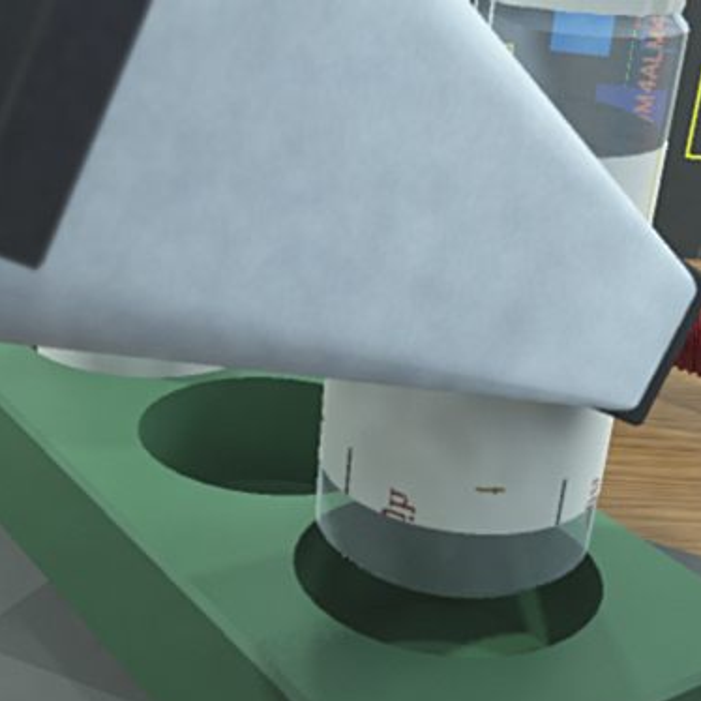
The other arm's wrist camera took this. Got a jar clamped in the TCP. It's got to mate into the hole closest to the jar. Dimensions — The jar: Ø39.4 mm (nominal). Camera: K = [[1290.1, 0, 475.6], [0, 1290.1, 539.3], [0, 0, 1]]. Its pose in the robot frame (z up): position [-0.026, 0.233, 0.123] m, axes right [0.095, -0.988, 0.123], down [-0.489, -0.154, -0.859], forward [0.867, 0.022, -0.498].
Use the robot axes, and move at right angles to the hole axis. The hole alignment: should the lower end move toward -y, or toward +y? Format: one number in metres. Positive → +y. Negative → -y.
-0.0005
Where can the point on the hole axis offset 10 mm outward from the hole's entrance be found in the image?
(457, 506)
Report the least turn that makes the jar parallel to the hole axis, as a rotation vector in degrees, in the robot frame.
[0, 0, 0]
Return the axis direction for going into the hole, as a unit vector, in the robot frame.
[0.00, 0.00, -1.00]
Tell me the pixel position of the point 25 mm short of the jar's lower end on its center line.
(473, 370)
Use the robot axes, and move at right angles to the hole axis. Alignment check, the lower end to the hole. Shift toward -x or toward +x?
-x
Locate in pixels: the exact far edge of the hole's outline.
(459, 494)
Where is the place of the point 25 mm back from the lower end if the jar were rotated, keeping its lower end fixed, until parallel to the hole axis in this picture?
(472, 370)
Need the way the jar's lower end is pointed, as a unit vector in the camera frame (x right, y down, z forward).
[-0.12, 0.86, 0.50]
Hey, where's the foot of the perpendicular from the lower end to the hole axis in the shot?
(453, 538)
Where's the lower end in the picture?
(451, 530)
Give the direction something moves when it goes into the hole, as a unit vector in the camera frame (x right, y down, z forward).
[-0.12, 0.86, 0.50]
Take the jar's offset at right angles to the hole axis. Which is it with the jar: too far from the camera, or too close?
Too far from the camera, 2.2 mm.
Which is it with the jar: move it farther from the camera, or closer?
Move it closer to the camera, 2.2 mm.
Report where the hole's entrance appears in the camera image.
(449, 566)
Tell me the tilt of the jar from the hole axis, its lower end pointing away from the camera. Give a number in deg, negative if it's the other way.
0.0
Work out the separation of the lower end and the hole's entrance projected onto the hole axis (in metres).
0.0048 m
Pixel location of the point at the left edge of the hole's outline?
(295, 546)
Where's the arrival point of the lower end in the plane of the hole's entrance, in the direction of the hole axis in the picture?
(448, 558)
